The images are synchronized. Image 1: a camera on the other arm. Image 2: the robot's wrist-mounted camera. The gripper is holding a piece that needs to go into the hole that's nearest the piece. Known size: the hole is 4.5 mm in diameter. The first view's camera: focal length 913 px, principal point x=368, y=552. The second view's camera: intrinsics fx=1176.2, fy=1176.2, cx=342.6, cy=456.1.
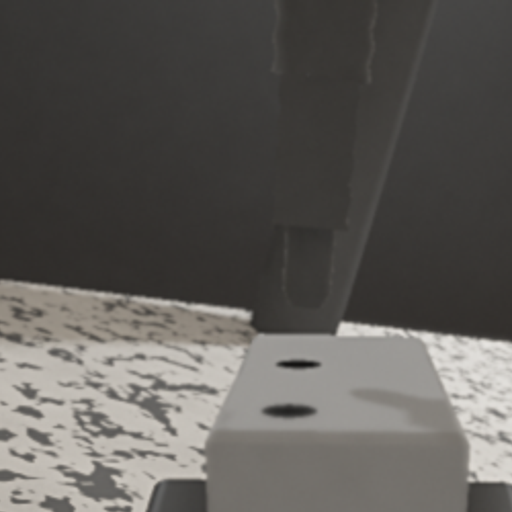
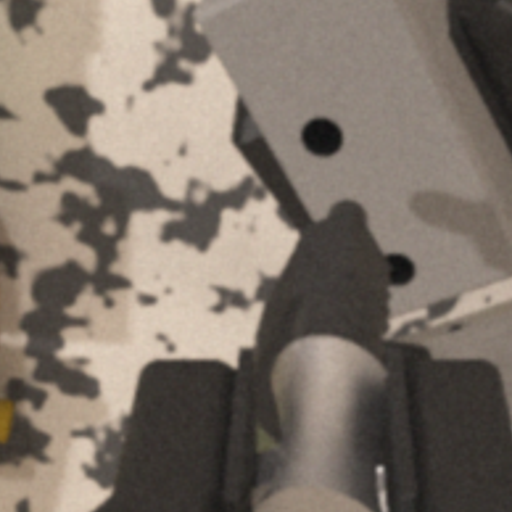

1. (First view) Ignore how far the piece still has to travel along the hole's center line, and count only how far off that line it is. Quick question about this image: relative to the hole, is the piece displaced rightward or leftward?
It's displaced rightward.
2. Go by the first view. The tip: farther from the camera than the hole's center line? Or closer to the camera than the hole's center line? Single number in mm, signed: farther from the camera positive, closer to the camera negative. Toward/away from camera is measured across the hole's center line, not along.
-5.8
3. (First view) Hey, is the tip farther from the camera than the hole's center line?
No
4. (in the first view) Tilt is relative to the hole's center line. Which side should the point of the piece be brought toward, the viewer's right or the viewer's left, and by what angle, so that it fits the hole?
The viewer's right, 4°
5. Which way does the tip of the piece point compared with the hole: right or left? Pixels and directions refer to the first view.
Left
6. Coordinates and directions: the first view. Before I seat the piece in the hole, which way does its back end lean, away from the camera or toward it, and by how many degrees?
Toward the camera, by 3 degrees.
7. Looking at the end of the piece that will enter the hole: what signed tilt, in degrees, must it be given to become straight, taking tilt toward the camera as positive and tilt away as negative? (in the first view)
3°
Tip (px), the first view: x=305, y=304
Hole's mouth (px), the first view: x=298, y=364
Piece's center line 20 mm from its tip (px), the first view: x=323, y=47
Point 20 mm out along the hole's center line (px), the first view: x=296, y=138
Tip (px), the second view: x=348, y=212
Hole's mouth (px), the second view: x=322, y=137
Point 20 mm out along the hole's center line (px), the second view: x=290, y=240
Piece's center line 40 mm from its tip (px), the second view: x=328, y=485
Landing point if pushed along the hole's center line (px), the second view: x=355, y=180
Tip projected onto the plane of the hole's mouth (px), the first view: x=306, y=377
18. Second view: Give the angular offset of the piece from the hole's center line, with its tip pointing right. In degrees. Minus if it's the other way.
-5
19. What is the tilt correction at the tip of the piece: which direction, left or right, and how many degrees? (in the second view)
Right, 5°
